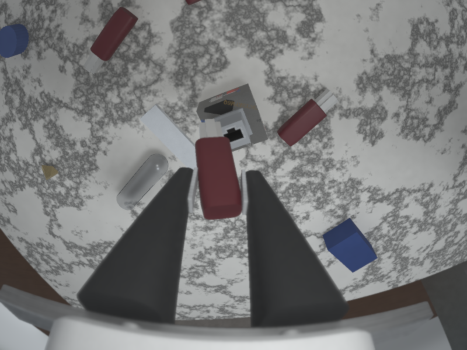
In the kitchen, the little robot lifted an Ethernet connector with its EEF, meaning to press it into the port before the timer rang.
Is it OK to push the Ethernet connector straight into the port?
No. Tilt the Ethernet connector's rear end 10 degrees left and 18 degrees towards the camera, pivoting on its leading end. Twist it 25 degrees counterclockwise, as seen from its rear end. Shift the Ethernet connector 0.0150 m right and 0.0156 m away from the camera. Then slide it straight in.
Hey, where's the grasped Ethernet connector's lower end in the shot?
(209, 126)
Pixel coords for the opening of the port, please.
(233, 136)
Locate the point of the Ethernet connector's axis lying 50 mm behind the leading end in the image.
(221, 203)
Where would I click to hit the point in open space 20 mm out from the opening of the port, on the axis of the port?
(234, 150)
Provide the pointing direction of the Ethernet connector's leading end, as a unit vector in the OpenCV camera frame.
[-0.16, -0.78, 0.60]
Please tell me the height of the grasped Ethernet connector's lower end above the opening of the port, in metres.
0.0224 m
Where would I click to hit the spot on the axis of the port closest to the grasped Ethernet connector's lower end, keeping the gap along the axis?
(234, 152)
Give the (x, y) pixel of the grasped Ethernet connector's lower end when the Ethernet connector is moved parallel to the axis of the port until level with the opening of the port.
(211, 112)
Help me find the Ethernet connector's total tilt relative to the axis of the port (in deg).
20 degrees
